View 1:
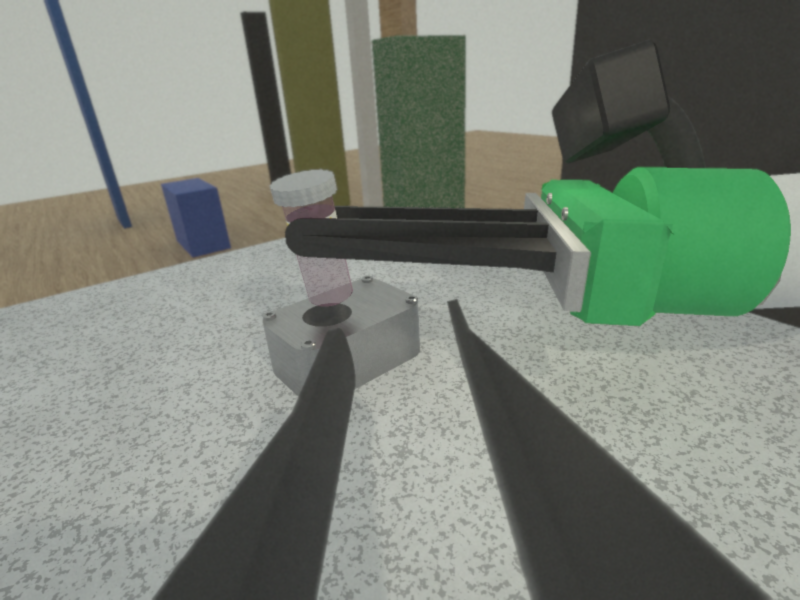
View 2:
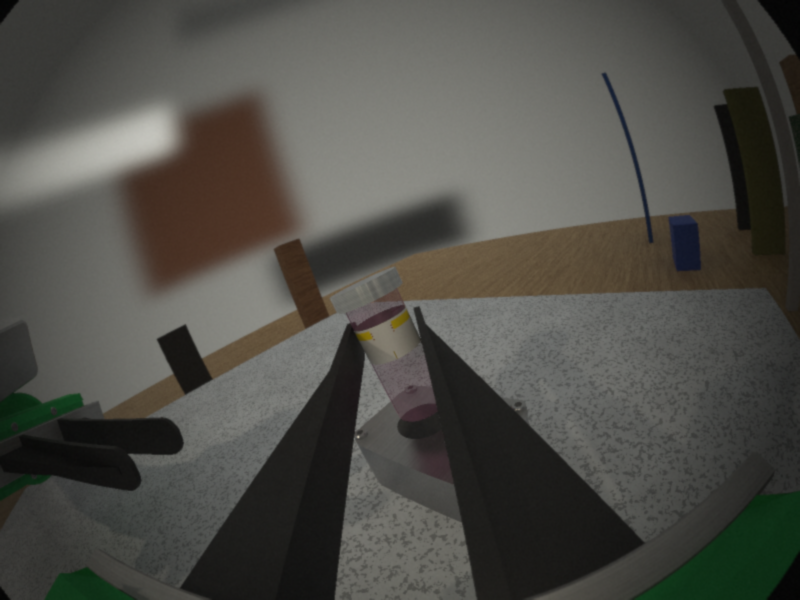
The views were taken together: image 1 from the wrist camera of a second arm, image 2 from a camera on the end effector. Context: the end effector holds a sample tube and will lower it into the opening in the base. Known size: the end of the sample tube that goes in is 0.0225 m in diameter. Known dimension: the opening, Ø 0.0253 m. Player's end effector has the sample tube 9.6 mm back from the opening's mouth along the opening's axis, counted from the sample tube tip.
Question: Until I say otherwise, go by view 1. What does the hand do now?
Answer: Swing the sample tube's top 5.8° right and 4.5° farther from the camera, pivoting on its tip. Shift the sample tube 3.4 mm left and 1.3 mm closer to the camera. Then slide it straight in.
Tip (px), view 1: [331, 295]
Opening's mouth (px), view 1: [327, 314]
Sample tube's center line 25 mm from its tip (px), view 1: [319, 250]
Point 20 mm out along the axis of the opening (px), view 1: [322, 278]
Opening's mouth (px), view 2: [423, 420]
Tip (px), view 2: [422, 406]
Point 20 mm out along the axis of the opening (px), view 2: [410, 385]
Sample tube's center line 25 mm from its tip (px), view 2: [399, 358]
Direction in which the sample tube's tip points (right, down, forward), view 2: [0.42, 0.89, 0.16]
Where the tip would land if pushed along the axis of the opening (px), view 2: [428, 422]
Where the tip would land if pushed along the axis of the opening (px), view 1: [333, 312]
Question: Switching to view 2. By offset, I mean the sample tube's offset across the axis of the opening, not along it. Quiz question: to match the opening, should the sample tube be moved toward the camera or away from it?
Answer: Away from it
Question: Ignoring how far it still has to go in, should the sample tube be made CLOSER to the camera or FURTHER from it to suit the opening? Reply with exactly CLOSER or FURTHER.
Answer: FURTHER
